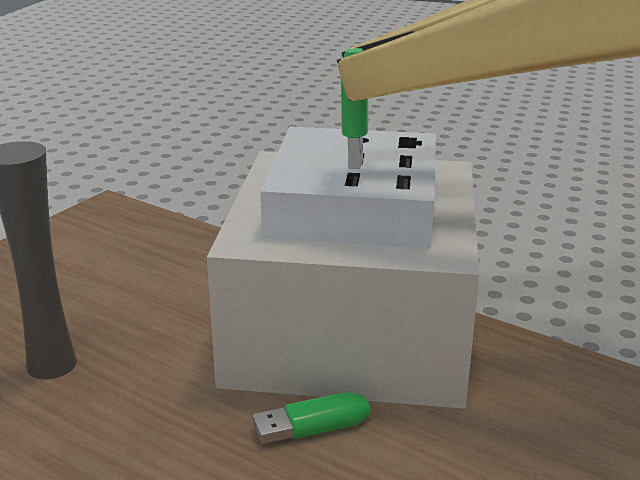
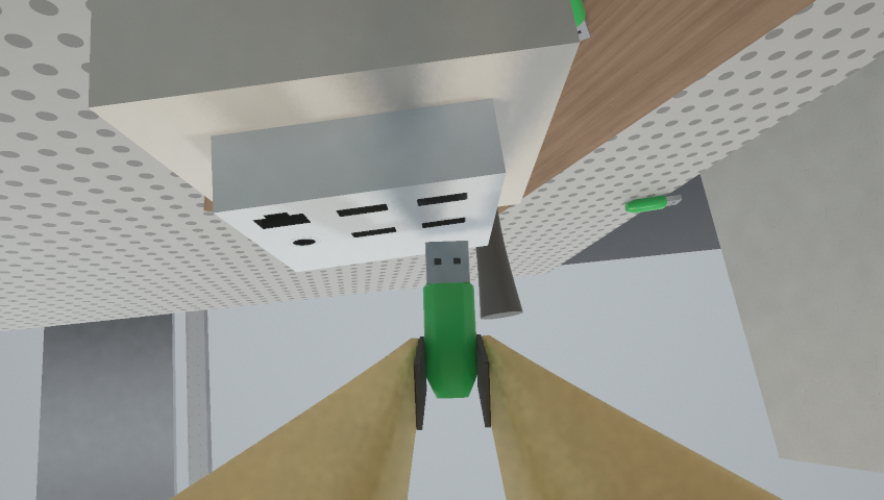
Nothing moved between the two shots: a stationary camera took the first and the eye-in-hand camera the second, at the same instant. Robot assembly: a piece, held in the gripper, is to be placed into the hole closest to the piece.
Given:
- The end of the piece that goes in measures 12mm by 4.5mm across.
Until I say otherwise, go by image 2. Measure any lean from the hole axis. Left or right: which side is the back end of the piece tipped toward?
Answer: Left

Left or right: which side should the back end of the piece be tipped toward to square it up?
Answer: Right

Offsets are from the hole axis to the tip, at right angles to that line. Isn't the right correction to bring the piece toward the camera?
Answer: No

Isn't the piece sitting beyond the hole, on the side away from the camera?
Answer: No

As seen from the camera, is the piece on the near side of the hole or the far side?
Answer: near

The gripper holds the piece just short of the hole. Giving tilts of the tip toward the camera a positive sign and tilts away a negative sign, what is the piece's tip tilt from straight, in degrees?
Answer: +2.4°

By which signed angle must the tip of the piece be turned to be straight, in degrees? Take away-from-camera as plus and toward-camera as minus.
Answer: +2.4°

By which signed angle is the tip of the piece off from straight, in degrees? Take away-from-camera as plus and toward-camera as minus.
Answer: -2.4°
